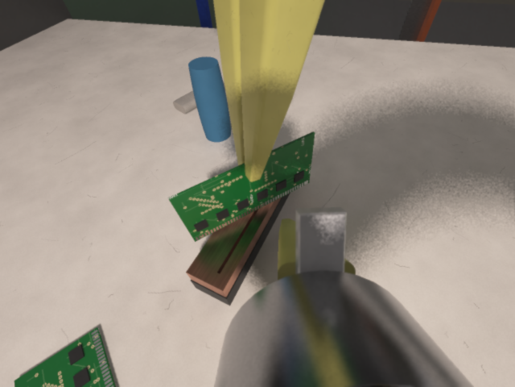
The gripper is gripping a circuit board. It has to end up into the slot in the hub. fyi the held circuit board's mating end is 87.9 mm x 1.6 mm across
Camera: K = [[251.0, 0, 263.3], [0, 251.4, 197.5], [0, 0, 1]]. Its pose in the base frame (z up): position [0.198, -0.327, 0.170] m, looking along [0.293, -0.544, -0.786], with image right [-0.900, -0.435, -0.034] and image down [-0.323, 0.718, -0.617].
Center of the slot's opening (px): (253,215)
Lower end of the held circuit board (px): (255,209)
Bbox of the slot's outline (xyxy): [218, 173, 279, 271]
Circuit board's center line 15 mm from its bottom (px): (253,196)
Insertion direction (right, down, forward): [0.03, 0.62, 0.79]
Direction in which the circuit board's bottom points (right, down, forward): [0.07, 0.60, 0.80]
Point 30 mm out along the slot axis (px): (249,187)
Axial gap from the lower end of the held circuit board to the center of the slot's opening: 0.33 cm
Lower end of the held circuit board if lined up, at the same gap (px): (252,213)
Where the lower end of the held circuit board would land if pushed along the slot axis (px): (255,212)
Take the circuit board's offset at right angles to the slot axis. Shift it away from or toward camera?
Toward
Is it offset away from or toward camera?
Away
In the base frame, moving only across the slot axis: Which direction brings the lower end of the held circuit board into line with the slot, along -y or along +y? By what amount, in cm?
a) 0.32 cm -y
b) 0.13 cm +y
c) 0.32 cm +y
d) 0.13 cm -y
c
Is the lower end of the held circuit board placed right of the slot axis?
Yes
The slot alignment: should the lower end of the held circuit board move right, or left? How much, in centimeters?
0.20 cm left
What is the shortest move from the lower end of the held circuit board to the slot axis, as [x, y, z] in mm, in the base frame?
[0.4, 3.2, 0.0]
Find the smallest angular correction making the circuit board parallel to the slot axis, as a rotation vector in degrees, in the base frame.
[2, -1, 0]
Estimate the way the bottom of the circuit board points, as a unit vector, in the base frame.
[-0.02, -0.03, -1.00]
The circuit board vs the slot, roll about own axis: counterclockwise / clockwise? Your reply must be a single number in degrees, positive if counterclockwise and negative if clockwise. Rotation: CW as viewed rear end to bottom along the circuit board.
-34
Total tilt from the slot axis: 2°
